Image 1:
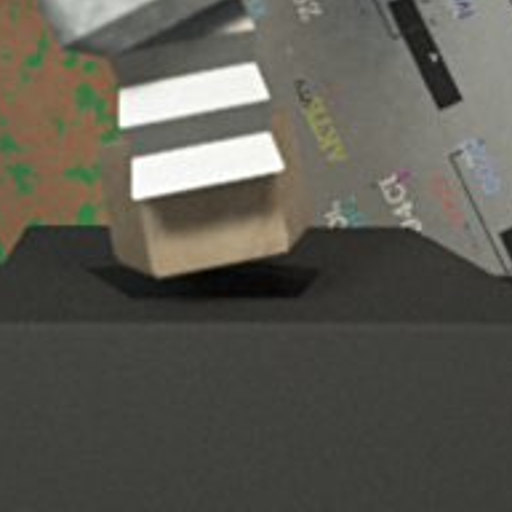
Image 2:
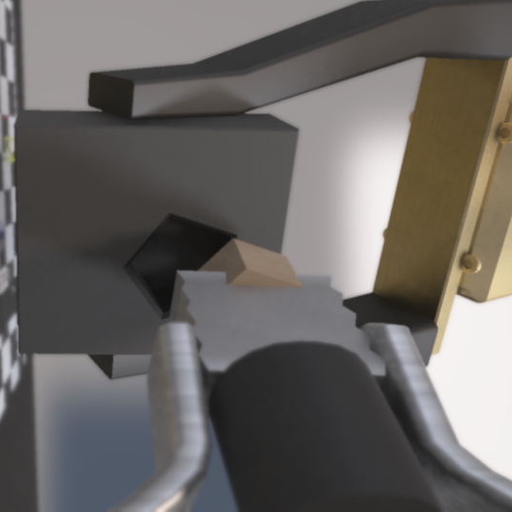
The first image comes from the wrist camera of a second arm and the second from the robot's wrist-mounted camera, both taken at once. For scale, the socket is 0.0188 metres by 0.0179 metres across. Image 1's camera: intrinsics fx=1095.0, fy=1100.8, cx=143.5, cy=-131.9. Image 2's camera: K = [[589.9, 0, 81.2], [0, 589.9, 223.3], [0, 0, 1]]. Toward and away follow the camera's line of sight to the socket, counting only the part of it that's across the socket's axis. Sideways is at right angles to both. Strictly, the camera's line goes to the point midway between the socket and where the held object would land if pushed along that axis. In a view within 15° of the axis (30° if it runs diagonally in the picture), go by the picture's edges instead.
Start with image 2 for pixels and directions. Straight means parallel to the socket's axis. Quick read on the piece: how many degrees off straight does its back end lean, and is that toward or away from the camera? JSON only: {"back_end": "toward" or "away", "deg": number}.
{"back_end": "away", "deg": 9}
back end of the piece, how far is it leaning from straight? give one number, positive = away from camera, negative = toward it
+9°
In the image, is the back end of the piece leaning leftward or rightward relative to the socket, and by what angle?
Leftward, 6°
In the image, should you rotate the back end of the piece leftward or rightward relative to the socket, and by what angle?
Rightward, 6°
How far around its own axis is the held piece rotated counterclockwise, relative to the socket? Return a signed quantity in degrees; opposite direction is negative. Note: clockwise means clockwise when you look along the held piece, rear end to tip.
-1
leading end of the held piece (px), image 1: (217, 249)
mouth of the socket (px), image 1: (206, 276)
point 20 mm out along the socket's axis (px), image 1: (205, 35)
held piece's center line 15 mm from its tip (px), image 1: (179, 54)
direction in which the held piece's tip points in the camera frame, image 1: [0.19, 0.97, -0.17]
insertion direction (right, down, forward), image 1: [0.00, 0.98, -0.17]
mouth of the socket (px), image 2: (184, 268)
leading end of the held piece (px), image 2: (239, 276)
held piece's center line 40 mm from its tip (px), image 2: (323, 482)
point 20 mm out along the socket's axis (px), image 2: (209, 323)
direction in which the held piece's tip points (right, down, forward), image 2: [-0.01, -0.51, 0.86]
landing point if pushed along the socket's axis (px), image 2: (233, 267)
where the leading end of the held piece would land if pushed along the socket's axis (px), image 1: (217, 298)
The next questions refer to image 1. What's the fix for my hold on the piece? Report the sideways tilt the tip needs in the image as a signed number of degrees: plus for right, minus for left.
-11°
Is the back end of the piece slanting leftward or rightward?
It slants leftward.
